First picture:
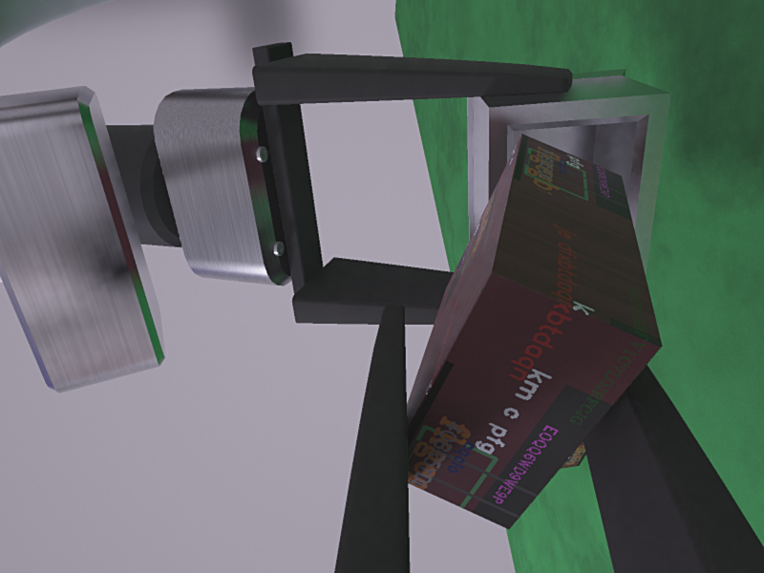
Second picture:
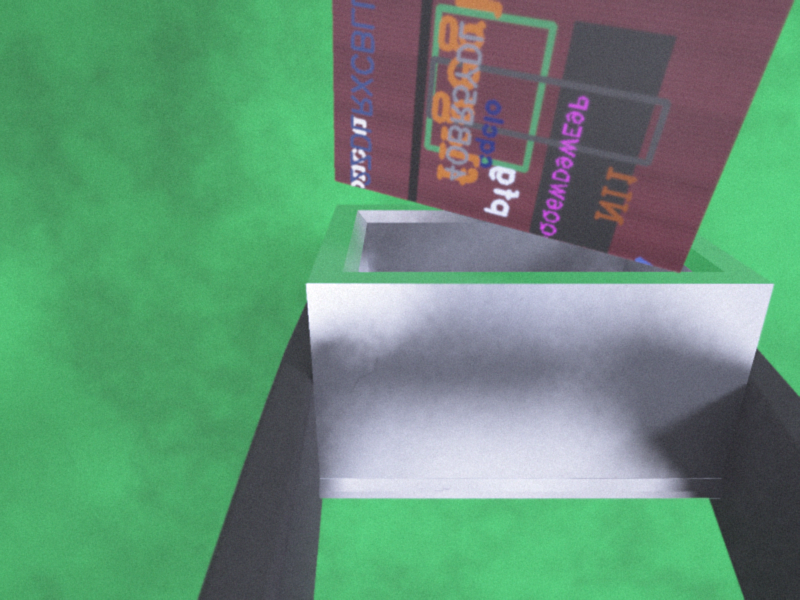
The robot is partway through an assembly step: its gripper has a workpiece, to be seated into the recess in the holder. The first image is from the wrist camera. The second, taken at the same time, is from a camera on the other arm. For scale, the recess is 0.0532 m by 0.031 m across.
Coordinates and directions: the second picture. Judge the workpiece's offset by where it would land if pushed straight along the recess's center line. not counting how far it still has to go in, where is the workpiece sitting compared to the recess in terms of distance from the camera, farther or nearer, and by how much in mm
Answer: nearer, 14.9 mm
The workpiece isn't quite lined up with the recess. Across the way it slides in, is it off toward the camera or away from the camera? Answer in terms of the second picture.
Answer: toward
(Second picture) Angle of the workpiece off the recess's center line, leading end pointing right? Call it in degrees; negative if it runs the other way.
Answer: -6
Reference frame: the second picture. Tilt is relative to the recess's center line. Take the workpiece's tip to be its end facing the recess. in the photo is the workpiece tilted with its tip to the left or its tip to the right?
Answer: left
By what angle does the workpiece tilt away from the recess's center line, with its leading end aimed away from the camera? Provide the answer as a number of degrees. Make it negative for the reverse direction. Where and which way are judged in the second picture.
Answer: +13
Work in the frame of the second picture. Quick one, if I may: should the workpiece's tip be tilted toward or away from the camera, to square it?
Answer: Toward
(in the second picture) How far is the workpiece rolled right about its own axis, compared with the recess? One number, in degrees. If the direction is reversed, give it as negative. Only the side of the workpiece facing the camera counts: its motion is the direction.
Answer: -24
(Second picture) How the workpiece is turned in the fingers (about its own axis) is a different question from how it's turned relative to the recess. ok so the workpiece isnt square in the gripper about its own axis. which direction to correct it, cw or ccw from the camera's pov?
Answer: ccw
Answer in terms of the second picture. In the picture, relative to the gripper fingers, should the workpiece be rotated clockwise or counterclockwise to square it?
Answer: It should be rotated counterclockwise.
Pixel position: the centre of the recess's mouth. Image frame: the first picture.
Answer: [570, 226]
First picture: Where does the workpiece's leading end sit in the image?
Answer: [525, 237]
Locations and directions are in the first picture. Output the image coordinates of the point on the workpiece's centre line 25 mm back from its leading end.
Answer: [519, 286]
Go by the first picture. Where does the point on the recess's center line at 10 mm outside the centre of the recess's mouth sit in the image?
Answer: [580, 240]
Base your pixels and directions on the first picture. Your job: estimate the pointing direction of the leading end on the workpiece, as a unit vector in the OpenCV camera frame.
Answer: [0.26, -0.50, 0.82]
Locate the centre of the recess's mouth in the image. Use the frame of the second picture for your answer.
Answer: [513, 236]
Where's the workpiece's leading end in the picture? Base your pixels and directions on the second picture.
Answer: [517, 186]
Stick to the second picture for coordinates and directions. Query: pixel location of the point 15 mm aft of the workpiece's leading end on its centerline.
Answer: [537, 82]
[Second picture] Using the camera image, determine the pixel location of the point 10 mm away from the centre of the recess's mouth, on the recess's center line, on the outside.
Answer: [517, 179]
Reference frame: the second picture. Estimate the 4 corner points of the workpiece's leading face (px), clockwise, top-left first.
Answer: [334, 181], [405, 125], [691, 190], [679, 274]
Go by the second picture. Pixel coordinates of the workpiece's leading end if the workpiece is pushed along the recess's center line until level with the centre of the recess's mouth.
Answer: [511, 265]
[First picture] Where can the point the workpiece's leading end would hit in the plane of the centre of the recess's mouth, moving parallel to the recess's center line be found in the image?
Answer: [516, 220]
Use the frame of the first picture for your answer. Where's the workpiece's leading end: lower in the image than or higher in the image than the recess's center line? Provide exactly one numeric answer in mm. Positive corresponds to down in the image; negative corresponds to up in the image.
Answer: -1.7
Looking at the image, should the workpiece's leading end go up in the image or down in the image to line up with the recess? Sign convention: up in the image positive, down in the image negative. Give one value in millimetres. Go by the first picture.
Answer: -1.7
